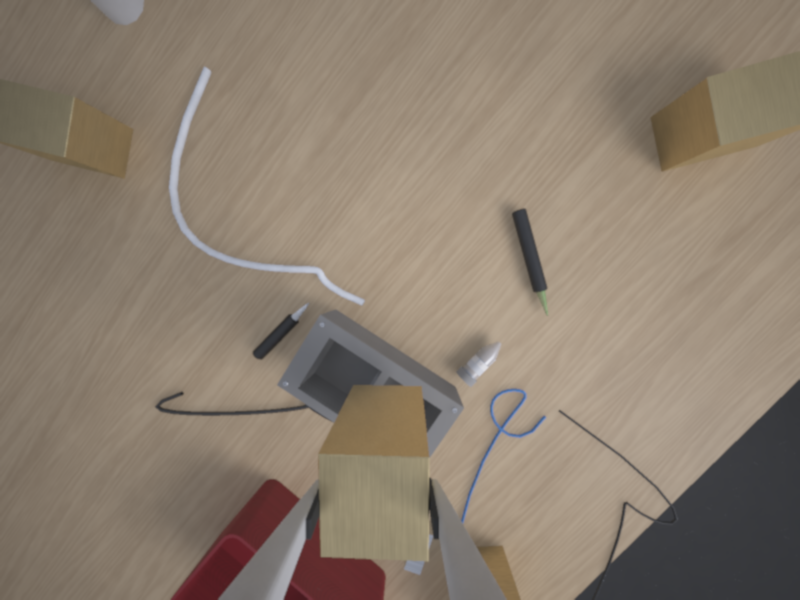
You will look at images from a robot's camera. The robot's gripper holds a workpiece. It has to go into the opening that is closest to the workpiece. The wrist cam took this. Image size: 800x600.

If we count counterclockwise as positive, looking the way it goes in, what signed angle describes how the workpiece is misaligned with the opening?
33°
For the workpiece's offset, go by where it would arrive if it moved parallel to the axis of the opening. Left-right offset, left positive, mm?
8.2 mm
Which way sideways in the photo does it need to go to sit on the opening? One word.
right
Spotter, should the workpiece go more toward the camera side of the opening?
No
